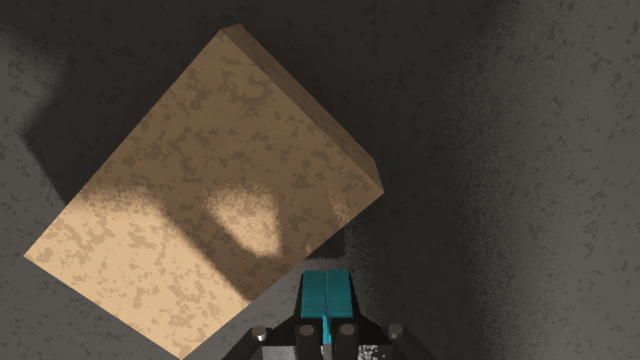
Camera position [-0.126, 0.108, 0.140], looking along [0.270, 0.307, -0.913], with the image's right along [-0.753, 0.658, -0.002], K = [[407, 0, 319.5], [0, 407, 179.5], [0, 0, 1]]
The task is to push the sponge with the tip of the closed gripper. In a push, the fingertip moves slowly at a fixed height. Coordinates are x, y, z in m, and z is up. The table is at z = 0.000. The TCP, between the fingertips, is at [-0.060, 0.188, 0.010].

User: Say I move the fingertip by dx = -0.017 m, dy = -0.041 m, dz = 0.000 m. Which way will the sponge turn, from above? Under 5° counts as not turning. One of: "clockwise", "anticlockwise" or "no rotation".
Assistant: anticlockwise

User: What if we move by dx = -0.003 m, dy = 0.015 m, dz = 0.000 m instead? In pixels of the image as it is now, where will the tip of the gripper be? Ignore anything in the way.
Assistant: [355, 302]

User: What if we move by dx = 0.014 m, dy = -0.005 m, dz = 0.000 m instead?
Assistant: [291, 295]

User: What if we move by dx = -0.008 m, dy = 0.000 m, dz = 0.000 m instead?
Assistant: [342, 272]
